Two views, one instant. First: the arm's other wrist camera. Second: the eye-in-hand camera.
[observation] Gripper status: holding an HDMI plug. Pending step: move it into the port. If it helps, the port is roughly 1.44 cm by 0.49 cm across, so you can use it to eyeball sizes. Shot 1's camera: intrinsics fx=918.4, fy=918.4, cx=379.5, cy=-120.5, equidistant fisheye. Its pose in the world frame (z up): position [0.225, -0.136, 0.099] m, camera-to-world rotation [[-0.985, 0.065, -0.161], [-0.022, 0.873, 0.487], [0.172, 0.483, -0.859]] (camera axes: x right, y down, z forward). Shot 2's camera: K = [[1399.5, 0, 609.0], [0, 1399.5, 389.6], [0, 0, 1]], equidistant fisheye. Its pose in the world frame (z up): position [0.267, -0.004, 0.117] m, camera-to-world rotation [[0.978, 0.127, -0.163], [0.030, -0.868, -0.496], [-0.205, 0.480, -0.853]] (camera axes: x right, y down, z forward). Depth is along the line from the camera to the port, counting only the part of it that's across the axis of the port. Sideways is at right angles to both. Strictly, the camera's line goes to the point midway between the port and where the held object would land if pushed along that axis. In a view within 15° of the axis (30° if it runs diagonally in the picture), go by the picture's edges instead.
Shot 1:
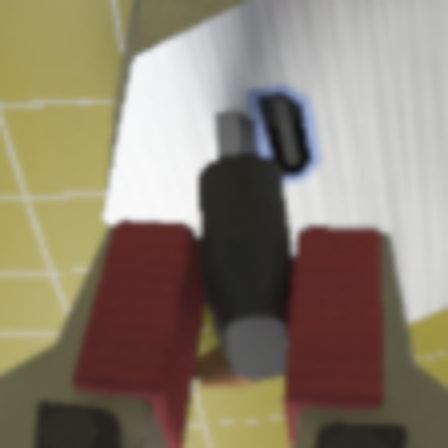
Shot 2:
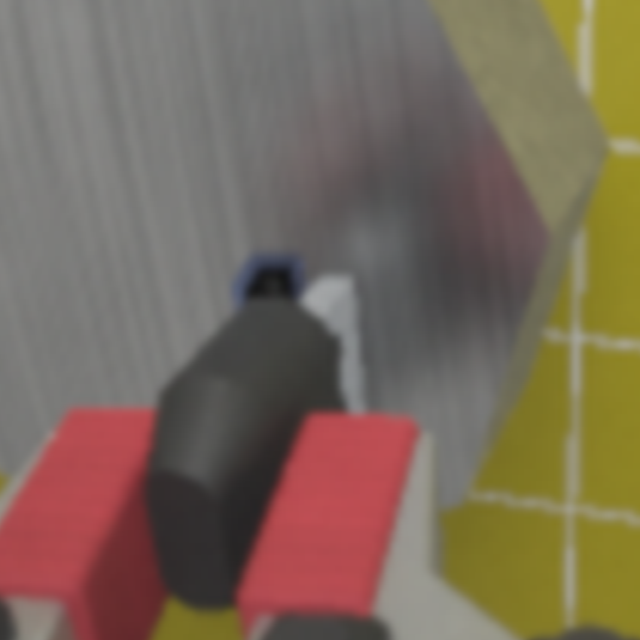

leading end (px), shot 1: (239, 152)
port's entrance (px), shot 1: (287, 136)
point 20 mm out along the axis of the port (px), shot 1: (306, 272)
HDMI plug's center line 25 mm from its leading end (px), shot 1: (256, 330)
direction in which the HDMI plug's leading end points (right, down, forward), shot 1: [-0.18, -0.48, 0.86]
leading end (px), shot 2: (335, 352)
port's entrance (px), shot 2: (279, 343)
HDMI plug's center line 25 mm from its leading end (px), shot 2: (202, 523)
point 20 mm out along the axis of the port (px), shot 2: (172, 467)
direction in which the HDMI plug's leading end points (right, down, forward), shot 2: [0.21, -0.49, 0.85]
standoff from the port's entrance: 1 mm
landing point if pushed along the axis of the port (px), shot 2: (341, 344)
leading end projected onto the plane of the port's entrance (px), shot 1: (238, 144)

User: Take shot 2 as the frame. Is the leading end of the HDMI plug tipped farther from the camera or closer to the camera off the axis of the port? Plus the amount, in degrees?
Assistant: closer, 0.5 deg

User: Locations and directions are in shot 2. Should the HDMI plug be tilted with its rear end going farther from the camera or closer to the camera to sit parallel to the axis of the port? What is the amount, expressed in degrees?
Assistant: closer, 0.5 deg

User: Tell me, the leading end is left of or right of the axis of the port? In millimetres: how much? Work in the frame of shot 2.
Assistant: right, 4 mm

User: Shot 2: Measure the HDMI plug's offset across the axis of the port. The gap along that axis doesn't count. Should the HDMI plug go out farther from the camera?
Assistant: Yes

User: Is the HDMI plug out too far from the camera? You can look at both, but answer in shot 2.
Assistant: No

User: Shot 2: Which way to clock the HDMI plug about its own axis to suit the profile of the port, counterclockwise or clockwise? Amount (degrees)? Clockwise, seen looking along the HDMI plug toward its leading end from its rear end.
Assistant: counterclockwise, 4.8 deg

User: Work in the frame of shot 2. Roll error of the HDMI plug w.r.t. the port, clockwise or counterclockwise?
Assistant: clockwise
